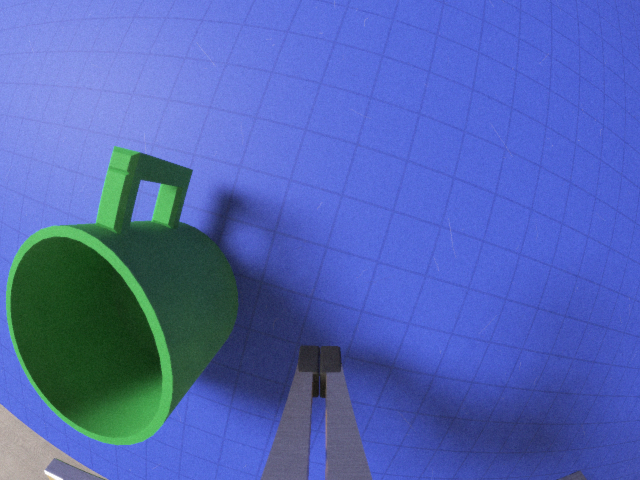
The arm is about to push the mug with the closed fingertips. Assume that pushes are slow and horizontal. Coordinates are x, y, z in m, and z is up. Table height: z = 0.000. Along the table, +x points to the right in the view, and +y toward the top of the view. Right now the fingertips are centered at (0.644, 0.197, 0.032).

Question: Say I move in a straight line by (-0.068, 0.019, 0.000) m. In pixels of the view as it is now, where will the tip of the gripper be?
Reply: (166, 310)

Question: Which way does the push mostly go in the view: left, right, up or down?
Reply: left

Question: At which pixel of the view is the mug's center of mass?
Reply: (139, 299)

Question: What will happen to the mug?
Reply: It slides along with almost no turn.

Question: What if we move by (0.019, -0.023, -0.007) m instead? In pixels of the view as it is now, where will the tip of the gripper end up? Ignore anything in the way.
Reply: (359, 392)

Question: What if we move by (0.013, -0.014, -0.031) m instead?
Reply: (345, 355)
